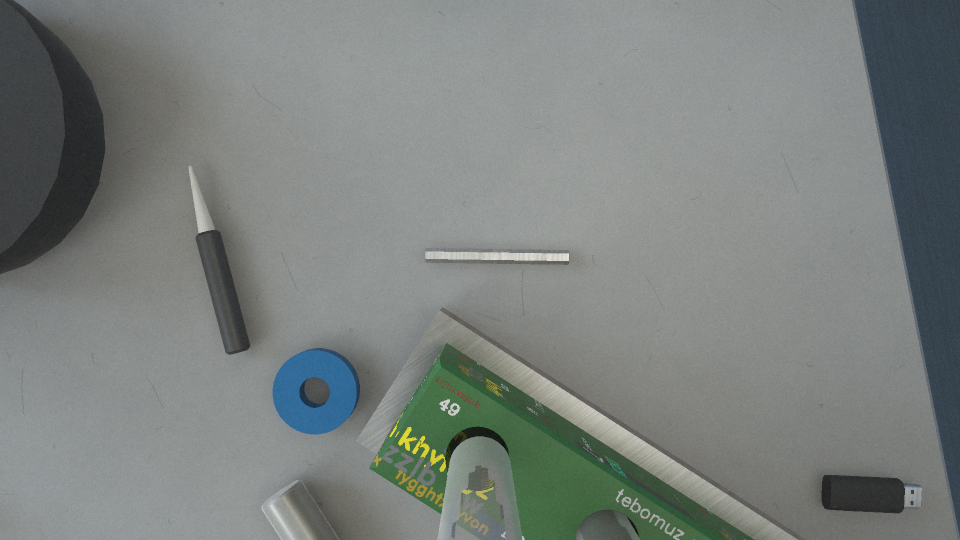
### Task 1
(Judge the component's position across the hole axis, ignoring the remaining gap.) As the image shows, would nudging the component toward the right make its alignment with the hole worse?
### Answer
Yes
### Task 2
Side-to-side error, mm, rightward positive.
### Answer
0.7 mm
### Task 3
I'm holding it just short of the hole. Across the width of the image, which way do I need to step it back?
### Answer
To the left.
